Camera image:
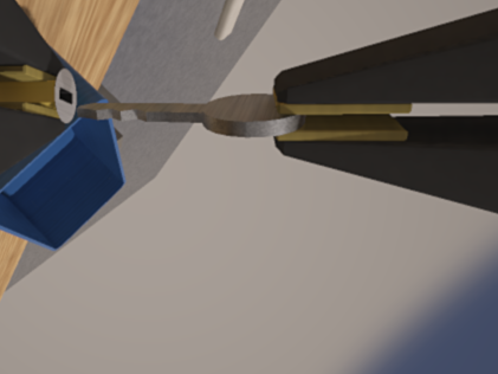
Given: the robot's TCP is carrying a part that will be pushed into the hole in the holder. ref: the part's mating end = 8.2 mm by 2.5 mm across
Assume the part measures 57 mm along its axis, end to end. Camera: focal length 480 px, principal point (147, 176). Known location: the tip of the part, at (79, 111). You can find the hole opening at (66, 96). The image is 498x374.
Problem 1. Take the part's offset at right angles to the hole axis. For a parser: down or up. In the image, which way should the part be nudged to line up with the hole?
up
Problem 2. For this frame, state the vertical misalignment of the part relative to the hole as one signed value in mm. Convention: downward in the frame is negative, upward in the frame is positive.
-4 mm
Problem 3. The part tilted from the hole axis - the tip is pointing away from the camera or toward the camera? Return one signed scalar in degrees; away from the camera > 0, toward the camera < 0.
5
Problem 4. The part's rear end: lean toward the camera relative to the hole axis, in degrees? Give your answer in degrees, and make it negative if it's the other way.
5
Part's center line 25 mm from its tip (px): (170, 112)
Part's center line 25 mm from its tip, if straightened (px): (172, 111)
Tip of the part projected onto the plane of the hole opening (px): (66, 111)
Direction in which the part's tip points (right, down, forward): [-0.95, -0.05, 0.32]
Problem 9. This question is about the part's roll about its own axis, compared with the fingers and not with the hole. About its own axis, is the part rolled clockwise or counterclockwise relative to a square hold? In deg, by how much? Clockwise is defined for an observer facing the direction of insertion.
0°
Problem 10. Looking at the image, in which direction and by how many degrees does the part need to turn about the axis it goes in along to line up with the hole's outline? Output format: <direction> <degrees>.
clockwise 26
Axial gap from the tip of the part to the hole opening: 4 mm
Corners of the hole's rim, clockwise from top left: (59, 86), (72, 93), (72, 105), (58, 99)
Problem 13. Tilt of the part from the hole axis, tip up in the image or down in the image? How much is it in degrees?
1° up
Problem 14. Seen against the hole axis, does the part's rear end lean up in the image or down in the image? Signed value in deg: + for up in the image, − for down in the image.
-1
